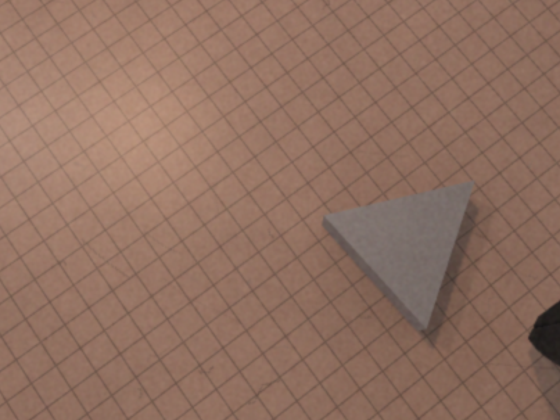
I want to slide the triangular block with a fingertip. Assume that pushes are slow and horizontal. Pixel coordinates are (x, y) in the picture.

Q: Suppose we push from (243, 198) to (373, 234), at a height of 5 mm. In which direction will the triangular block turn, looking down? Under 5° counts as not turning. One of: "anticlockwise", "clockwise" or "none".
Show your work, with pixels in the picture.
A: In the picture, it goes mostly right.
The center of mass is at (404, 244).
The push's line passes through the center of mass.
Pushing right, through the center of mass, slides it with almost no turn.
Answer: none
